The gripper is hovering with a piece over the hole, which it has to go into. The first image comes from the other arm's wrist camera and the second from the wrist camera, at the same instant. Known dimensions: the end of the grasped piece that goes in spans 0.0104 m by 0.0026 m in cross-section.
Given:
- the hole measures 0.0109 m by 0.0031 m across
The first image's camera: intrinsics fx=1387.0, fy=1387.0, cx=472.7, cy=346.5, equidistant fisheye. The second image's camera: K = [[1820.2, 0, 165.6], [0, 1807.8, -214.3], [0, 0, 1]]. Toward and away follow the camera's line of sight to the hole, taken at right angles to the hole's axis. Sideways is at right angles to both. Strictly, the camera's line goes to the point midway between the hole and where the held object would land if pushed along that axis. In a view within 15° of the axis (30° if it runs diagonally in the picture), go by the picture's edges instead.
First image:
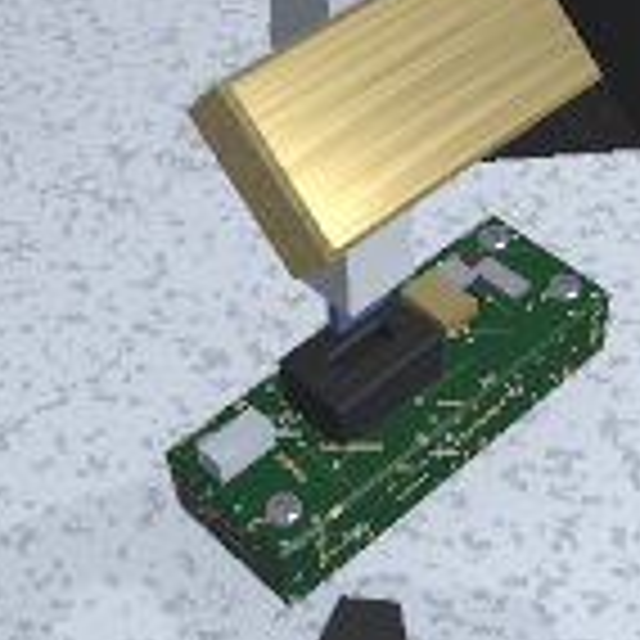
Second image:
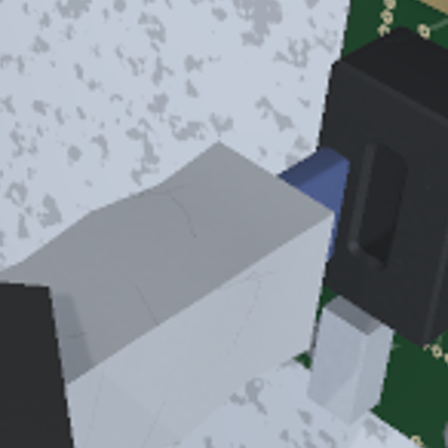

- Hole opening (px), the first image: (360, 345)
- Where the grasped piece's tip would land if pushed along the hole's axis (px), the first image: (360, 333)
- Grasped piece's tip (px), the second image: (328, 203)
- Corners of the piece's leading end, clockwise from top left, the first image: (329, 325), (377, 290), (388, 298), (340, 334)
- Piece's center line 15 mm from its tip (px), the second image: (207, 279)
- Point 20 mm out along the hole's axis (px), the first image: (353, 251)
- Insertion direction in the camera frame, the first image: [-0.01, 0.65, 0.76]
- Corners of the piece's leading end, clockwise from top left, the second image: (325, 145), (349, 160), (331, 259), (307, 244)
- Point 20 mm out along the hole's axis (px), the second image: (220, 309)

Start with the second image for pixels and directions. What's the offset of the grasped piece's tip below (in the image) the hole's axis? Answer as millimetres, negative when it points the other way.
-2

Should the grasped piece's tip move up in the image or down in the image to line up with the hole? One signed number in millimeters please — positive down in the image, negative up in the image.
2
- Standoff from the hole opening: 5 mm
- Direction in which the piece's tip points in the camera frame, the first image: [-0.01, 0.65, 0.76]
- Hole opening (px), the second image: (377, 206)
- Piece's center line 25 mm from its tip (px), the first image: (350, 188)
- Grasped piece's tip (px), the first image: (359, 312)
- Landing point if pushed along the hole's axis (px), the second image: (364, 180)
